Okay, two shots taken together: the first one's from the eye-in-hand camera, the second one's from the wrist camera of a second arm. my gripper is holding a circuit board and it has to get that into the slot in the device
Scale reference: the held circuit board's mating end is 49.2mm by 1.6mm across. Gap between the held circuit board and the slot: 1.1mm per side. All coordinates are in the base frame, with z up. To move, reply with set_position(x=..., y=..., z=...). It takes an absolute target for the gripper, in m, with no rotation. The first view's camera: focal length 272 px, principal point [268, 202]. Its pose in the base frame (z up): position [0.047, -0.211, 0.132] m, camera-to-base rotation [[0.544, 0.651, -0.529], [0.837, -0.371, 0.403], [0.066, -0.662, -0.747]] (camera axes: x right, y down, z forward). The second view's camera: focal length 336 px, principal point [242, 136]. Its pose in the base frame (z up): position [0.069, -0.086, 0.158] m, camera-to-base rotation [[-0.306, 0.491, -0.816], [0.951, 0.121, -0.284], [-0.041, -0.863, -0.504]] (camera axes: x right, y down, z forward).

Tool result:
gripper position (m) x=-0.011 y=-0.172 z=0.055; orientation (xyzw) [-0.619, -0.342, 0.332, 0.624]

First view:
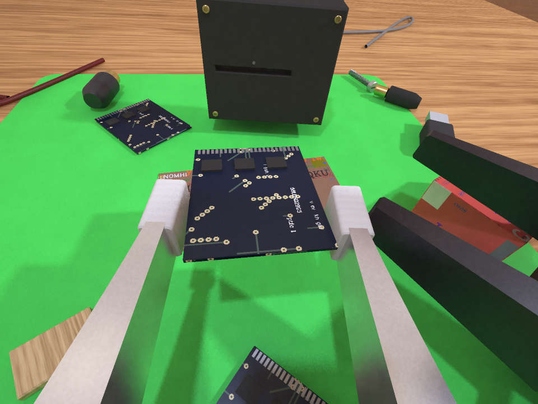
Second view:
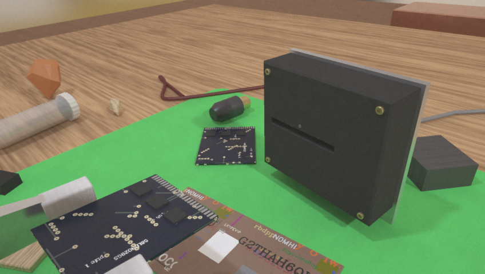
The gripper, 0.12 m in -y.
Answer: set_position(x=-0.011, y=-0.292, z=0.055)
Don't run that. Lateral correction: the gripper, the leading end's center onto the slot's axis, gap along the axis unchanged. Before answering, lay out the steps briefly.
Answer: Now at x=-0.011 y=-0.172 z=0.055
Move by x=0.000 y=0.000 z=0.002
x: -0.011 + 0.000 = -0.011
y: -0.172 + 0.000 = -0.172
z: 0.055 + 0.002 = 0.057
So: set_position(x=-0.011, y=-0.172, z=0.057)
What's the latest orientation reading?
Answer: [-0.619, -0.342, 0.332, 0.624]
